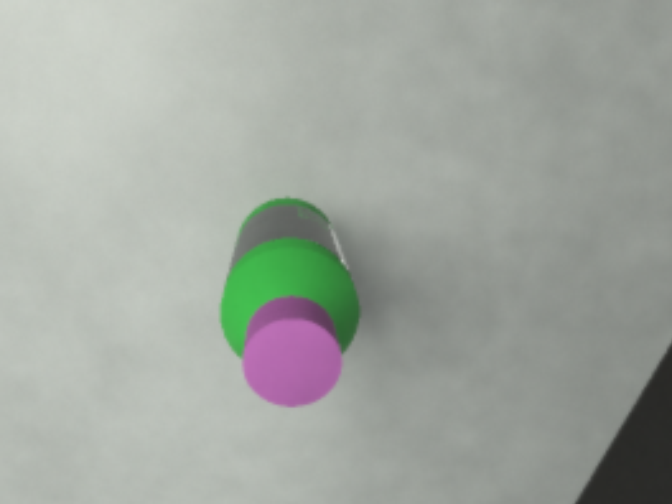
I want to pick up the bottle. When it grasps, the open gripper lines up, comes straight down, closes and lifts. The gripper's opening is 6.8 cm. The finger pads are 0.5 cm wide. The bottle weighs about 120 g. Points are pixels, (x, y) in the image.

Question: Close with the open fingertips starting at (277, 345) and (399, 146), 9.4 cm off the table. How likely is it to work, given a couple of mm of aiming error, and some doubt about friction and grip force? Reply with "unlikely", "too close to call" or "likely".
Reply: unlikely
